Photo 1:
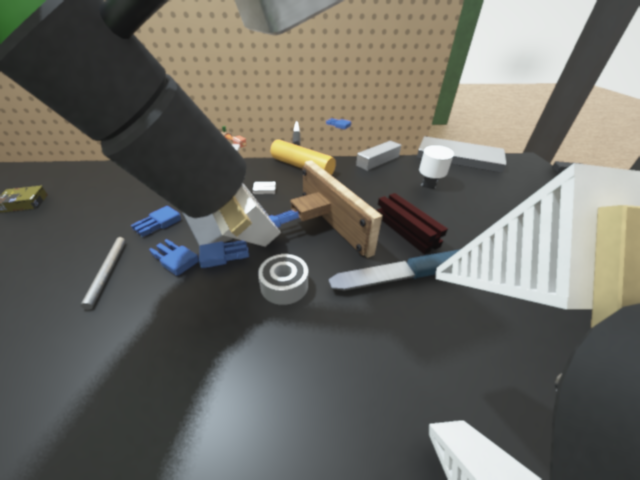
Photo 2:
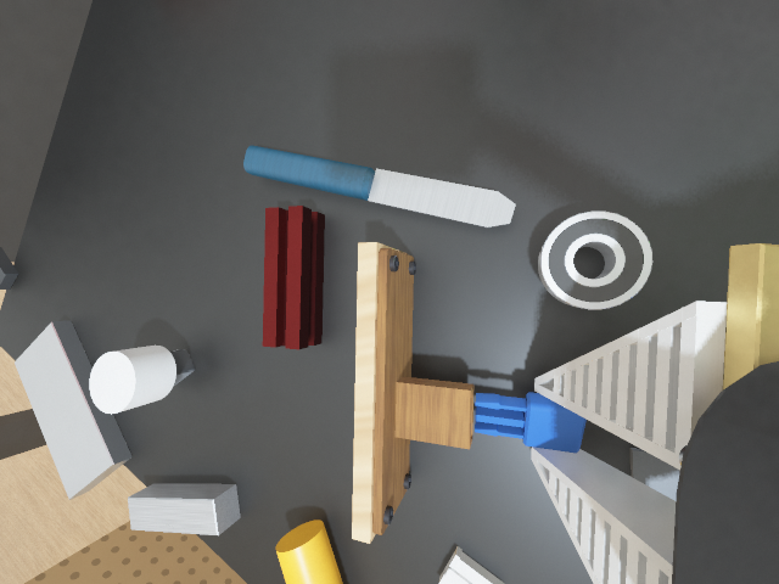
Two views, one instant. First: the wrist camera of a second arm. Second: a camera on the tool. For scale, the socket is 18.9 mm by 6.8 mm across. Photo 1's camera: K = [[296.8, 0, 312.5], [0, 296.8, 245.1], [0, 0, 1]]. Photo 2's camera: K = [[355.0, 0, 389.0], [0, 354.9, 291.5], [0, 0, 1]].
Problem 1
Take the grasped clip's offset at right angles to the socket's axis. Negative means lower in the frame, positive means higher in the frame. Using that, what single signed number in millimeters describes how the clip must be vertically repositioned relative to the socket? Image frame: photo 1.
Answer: +2.7 mm
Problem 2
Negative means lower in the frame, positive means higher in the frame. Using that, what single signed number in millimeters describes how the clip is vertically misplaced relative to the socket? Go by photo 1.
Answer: -2.7 mm
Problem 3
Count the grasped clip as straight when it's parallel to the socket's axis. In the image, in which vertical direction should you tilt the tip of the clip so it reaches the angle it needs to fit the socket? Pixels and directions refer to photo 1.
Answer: Down
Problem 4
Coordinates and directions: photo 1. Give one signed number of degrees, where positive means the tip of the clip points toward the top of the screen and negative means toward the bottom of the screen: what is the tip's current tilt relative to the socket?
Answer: 3
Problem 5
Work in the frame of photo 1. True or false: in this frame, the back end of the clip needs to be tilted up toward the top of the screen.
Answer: True
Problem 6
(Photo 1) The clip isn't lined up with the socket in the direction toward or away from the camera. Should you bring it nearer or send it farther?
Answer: Nearer
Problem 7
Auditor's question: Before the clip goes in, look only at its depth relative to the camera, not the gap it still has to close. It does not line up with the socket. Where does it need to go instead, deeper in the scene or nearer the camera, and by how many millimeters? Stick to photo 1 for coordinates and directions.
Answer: Nearer the camera, 1.7 mm
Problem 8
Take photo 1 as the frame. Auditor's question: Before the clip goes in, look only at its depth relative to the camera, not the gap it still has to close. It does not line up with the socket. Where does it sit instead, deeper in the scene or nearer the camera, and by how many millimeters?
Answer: Deeper in the scene, 1.7 mm
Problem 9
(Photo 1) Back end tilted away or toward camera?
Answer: away
